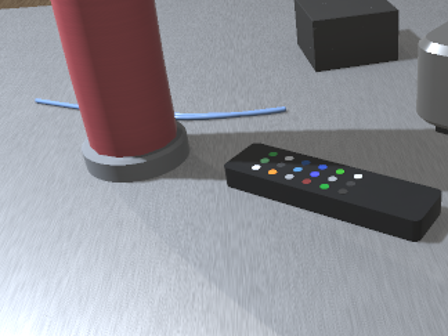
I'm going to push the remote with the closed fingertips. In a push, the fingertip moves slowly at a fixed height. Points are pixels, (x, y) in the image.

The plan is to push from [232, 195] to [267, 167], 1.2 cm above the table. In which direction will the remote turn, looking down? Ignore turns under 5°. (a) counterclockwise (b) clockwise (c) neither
b
